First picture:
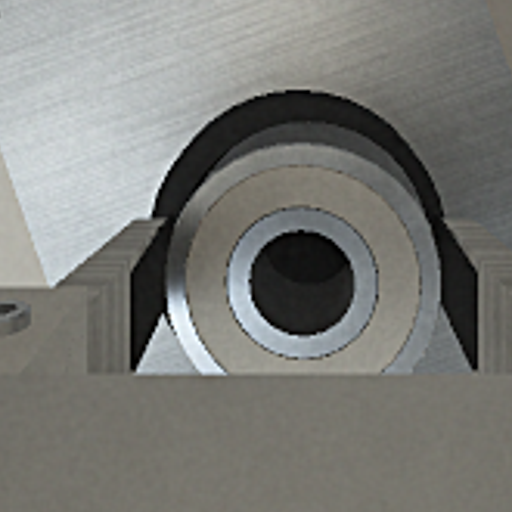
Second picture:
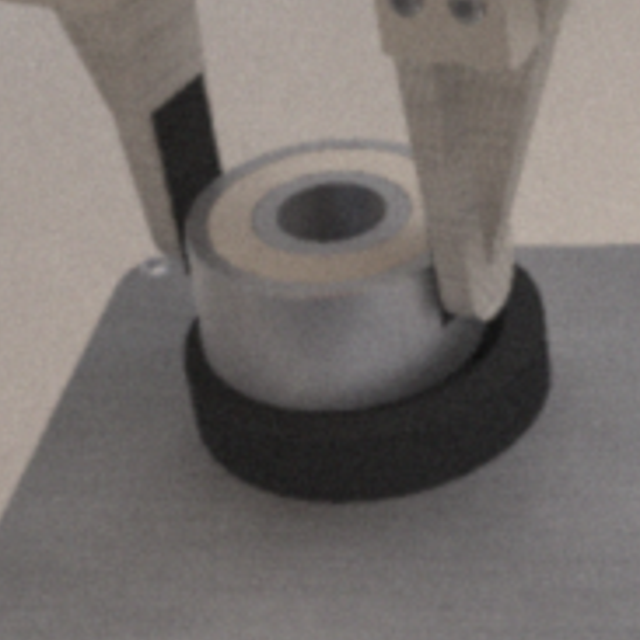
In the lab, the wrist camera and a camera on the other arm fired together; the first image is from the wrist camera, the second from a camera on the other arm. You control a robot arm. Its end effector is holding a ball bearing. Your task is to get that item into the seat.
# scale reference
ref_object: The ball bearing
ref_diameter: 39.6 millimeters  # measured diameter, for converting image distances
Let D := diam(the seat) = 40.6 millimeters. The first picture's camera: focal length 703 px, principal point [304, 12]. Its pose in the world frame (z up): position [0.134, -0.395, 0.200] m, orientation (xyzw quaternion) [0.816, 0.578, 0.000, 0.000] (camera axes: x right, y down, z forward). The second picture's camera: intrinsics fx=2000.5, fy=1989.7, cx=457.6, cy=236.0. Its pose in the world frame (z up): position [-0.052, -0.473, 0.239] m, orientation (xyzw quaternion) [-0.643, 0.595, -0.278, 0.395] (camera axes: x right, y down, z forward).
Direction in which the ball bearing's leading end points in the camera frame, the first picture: [0.05, -0.01, 1.00]
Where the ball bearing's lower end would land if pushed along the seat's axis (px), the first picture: [307, 237]
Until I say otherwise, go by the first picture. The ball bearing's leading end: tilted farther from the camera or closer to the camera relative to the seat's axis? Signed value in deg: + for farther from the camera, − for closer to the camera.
-1
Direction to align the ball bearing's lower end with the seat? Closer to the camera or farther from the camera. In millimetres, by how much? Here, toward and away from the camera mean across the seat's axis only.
Farther, 1.9 mm
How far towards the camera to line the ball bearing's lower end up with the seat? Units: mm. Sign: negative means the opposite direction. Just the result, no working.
-1.9
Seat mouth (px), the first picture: [297, 248]
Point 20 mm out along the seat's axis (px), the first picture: [296, 296]
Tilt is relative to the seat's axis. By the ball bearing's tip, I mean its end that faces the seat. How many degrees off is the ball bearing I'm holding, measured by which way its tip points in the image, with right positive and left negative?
3°
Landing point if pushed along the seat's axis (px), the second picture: [345, 329]
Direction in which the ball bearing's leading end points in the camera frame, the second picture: [0.06, 0.83, 0.55]
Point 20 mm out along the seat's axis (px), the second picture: [342, 204]
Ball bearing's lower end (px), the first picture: [308, 239]
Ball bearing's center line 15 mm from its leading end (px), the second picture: [333, 233]
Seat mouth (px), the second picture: [362, 324]
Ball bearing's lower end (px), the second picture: [344, 323]
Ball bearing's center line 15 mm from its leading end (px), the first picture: [303, 273]
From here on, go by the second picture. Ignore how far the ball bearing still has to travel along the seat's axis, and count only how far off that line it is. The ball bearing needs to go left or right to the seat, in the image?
Right
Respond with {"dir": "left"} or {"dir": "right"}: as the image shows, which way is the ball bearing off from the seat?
{"dir": "left"}
